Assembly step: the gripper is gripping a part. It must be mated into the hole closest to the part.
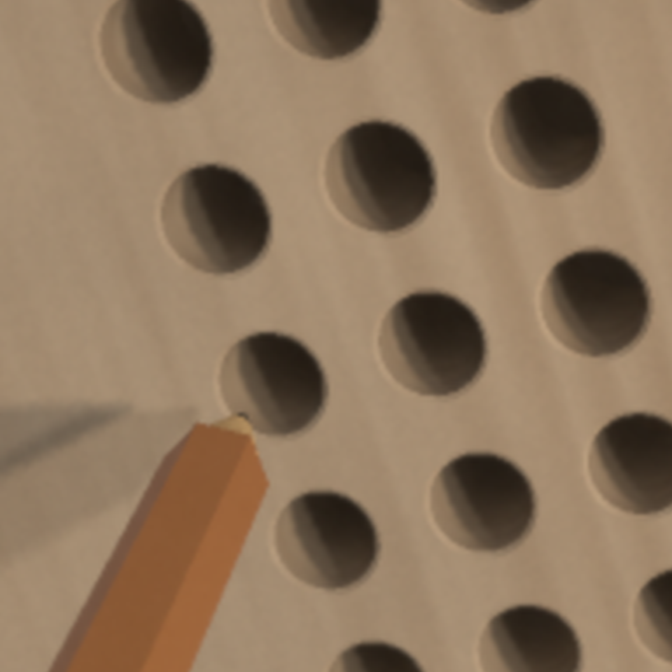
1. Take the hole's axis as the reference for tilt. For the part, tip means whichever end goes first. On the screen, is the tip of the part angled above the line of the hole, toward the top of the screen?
Yes

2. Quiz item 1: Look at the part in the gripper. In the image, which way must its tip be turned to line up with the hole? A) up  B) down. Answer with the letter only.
B

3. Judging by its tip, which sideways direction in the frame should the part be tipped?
Right
